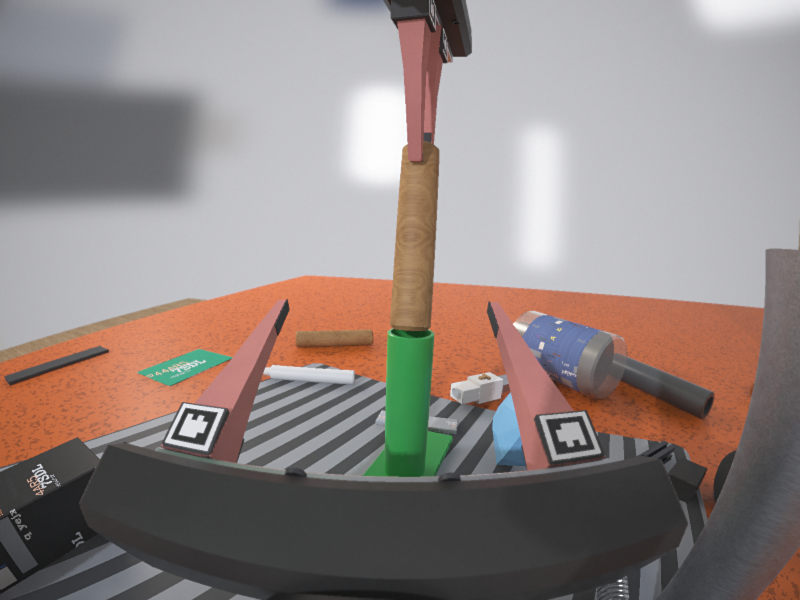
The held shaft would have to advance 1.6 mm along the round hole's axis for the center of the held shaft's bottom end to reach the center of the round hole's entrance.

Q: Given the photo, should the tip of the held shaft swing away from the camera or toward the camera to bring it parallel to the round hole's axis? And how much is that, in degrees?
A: 12° away
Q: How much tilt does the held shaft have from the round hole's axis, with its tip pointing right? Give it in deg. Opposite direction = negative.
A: -1
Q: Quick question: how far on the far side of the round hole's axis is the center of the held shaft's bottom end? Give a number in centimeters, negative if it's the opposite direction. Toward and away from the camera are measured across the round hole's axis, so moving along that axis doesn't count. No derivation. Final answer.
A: -0.23
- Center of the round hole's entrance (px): [411, 332]
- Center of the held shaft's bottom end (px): [410, 329]
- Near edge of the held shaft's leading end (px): [410, 330]
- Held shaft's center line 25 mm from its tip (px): [413, 273]
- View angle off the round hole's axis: 75°
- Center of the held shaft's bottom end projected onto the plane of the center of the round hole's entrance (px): [409, 333]
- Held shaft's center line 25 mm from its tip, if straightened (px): [412, 272]
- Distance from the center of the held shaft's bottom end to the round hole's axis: 0.24 cm
